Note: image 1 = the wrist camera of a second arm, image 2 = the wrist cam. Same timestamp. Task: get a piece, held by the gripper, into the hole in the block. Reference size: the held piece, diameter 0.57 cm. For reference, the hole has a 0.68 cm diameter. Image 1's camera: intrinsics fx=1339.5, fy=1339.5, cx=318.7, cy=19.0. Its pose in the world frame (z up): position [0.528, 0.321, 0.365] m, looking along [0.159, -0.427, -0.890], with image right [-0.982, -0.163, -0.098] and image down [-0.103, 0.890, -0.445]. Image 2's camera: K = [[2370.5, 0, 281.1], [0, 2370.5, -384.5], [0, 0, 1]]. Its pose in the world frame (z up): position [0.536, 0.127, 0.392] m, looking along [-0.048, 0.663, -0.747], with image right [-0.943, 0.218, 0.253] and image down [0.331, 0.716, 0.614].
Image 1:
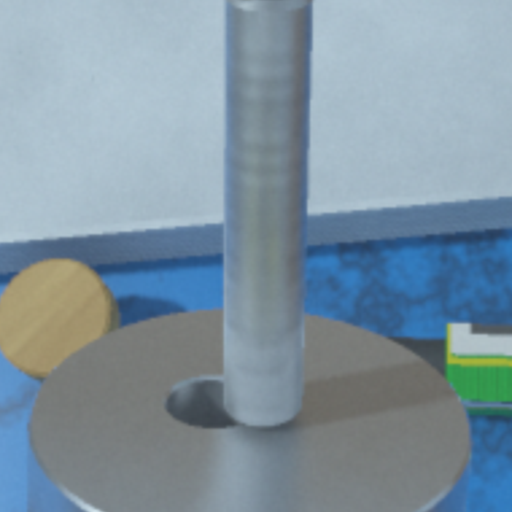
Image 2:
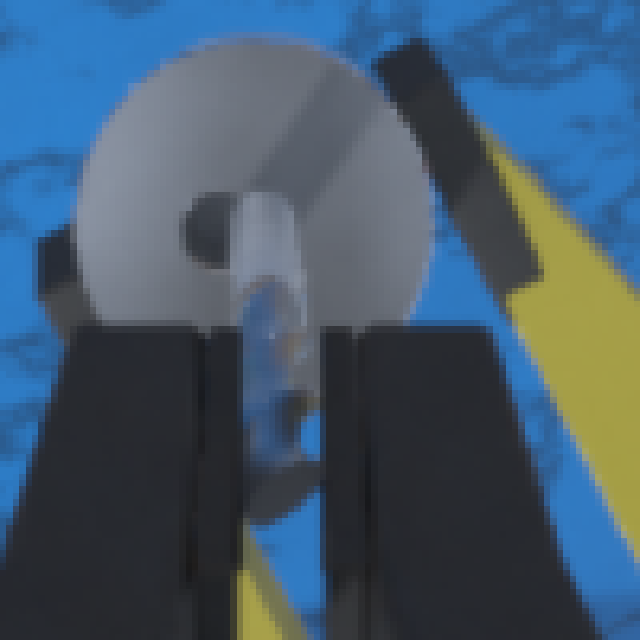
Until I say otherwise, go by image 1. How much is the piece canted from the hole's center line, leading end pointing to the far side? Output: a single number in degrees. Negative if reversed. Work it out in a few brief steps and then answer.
If it were straight, the piece would be seen about 59° from end-on
It's seen about 53° from end-on
Its tail end leans 59 - 53 = 6° to the near side, so its leading end points to the far side
Answer: 6

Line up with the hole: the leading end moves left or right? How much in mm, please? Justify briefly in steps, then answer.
Leading end at [263, 407], hole at [213, 401]
Gap along the axis ≈ 0.4 mm
Pushed straight in, it lands at [262, 412]
Its miss has a component of 50.2 px right
Scale that way ≈ 13.68 px/mm
Offset = 50.2 / 13.68 = 3.7 mm
Answer: left, 3.7 mm

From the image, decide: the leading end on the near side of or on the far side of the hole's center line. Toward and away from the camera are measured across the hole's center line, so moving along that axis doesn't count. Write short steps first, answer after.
Leading end at [263, 407], hole at [213, 401]
Gap along the axis ≈ 0.4 mm
Pushed straight in, it lands at [262, 412]
Its miss has a component of 9.5 px to the near side
Scale that way ≈ 7.36 px/mm
Offset = 9.5 / 7.36 = 1.3 mm
Answer: near side
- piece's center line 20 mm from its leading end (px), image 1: [266, 161]
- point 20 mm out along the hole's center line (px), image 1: [224, 145]
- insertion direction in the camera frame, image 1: [-0.06, 0.96, 0.26]
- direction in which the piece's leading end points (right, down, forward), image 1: [-0.03, 0.93, 0.36]
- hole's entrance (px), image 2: [220, 230]
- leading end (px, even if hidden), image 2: [263, 221]
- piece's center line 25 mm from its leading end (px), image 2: [268, 291]
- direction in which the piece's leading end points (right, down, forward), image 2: [-0.03, 0.03, 1.00]
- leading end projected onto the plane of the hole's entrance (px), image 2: [263, 220]
